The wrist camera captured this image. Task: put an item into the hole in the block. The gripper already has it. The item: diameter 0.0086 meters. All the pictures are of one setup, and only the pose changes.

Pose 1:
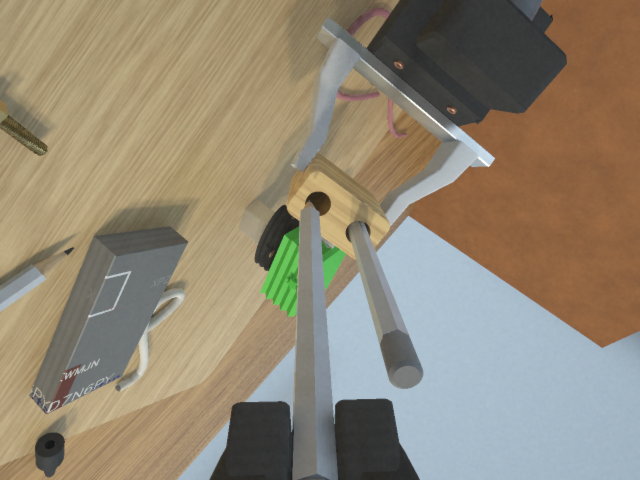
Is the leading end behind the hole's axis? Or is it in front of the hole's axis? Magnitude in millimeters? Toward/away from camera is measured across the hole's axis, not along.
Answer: In front, 3.9 mm

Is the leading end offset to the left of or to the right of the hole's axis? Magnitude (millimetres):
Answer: Left, 3.9 mm

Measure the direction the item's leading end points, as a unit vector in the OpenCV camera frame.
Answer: [-0.03, -0.44, 0.90]

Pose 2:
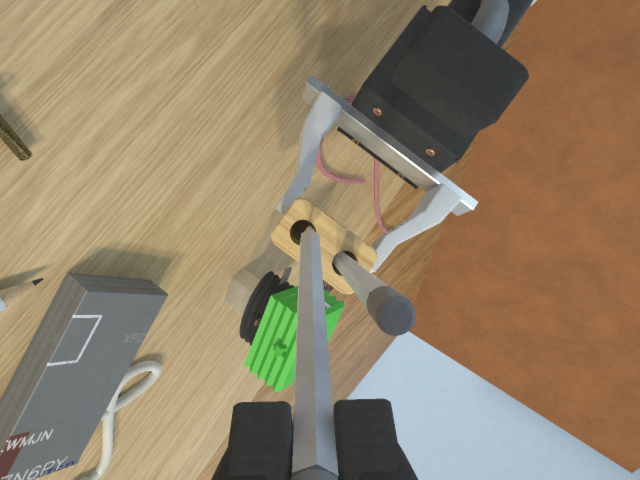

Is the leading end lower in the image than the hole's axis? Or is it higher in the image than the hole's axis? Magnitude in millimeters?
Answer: Higher, 3.0 mm

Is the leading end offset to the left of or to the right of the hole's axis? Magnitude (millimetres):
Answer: Right, 2.9 mm

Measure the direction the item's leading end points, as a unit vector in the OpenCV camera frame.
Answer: [-0.03, -0.35, 0.94]

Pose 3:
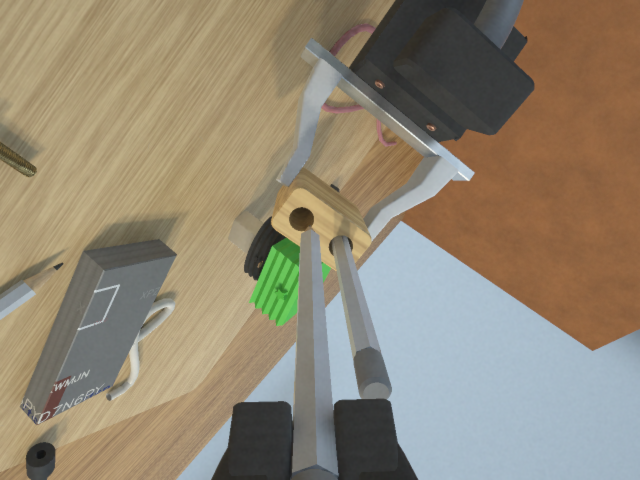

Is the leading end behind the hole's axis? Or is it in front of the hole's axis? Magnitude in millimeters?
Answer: In front, 0.2 mm

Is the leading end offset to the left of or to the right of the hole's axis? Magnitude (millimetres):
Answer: Right, 3.6 mm

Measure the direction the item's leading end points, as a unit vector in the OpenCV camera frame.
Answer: [-0.03, -0.35, 0.94]
